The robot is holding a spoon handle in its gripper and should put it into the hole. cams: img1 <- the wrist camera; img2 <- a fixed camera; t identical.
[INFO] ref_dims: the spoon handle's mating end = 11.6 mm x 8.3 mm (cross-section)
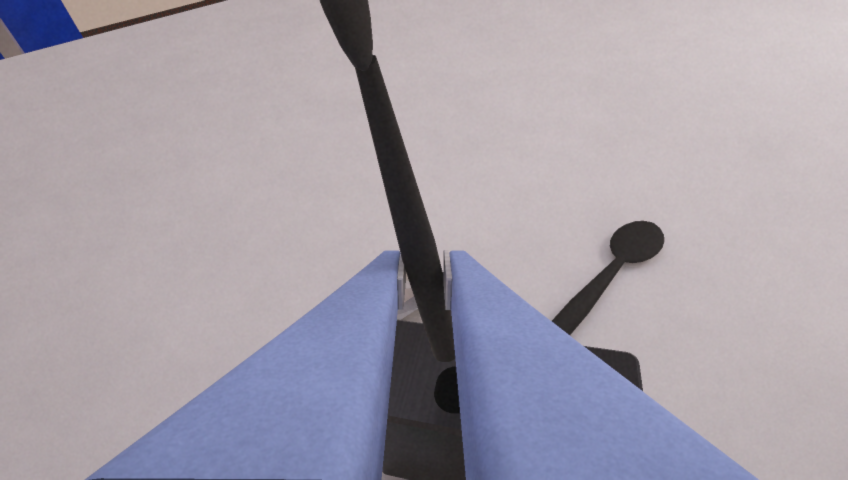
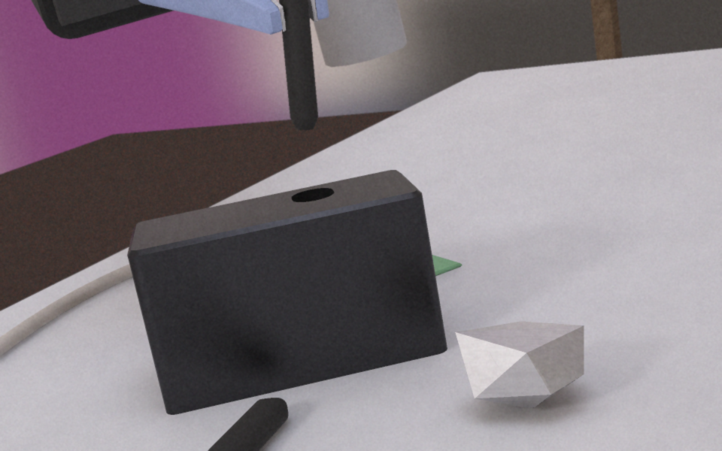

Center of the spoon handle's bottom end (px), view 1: (447, 352)
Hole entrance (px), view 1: (455, 389)
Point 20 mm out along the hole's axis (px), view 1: (453, 357)
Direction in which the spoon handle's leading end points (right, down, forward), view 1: [0.19, 0.71, 0.68]
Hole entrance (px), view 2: (312, 194)
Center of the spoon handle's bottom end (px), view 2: (305, 129)
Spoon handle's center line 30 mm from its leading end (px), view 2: (296, 38)
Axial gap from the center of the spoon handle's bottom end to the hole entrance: 22.6 mm
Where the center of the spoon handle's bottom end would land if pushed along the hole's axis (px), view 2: (317, 193)
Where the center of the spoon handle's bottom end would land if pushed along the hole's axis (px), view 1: (450, 388)
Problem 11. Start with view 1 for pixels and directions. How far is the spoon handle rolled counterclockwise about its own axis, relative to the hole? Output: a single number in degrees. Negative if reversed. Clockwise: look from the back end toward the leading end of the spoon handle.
13
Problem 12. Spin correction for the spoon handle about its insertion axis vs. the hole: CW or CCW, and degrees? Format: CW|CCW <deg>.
CW 13
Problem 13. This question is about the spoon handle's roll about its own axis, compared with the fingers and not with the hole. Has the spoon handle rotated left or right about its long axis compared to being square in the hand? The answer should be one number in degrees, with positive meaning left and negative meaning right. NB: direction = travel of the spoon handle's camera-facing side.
0
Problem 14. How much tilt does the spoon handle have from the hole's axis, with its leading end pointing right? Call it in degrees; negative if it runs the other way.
6
